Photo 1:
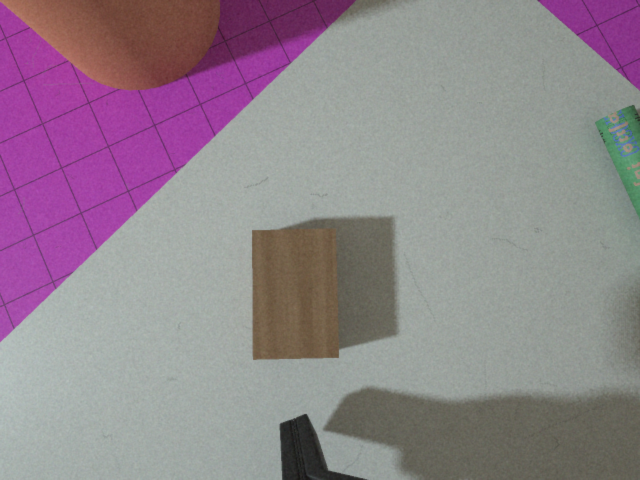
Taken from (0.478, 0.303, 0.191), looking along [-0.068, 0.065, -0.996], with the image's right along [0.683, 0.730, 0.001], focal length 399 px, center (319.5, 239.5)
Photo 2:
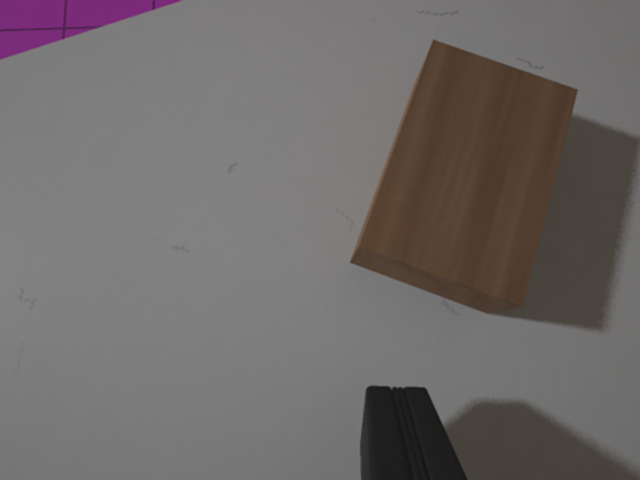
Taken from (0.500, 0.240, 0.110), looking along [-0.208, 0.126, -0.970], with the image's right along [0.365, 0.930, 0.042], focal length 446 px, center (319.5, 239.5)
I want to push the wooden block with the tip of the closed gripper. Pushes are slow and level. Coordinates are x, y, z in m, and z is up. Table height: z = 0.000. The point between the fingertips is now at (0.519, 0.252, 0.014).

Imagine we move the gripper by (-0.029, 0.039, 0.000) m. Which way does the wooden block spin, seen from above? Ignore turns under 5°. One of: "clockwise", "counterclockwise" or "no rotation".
counterclockwise

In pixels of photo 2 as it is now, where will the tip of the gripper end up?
(498, 224)

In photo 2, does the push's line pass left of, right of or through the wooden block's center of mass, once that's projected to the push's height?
Right of it
